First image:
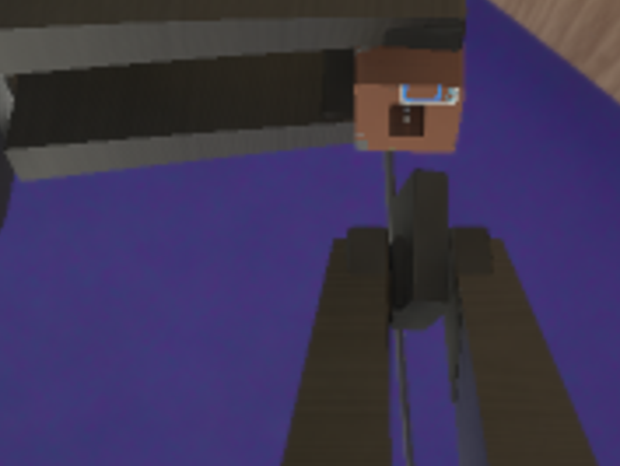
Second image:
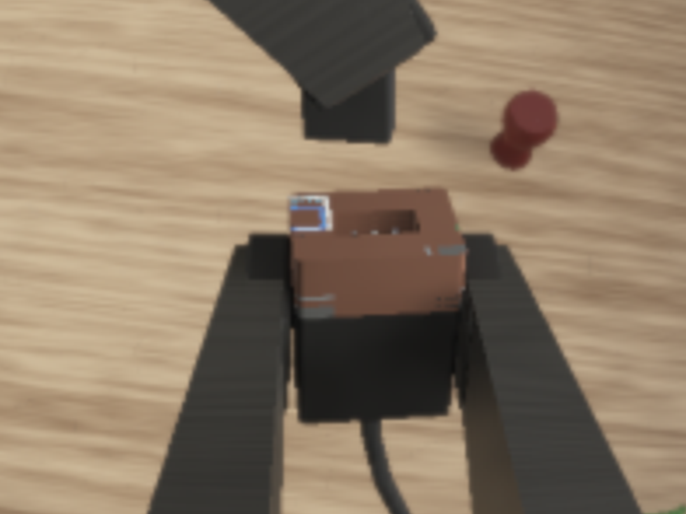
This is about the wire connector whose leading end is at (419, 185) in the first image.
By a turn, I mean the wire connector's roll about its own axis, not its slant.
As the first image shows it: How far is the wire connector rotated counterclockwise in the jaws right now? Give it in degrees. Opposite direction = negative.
-15
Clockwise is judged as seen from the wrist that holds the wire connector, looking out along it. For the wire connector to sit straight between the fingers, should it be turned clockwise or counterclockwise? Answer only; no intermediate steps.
Counterclockwise
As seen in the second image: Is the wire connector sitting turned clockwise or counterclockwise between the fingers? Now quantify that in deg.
Clockwise, 15°
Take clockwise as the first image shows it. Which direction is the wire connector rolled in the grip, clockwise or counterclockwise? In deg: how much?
Clockwise, 15°
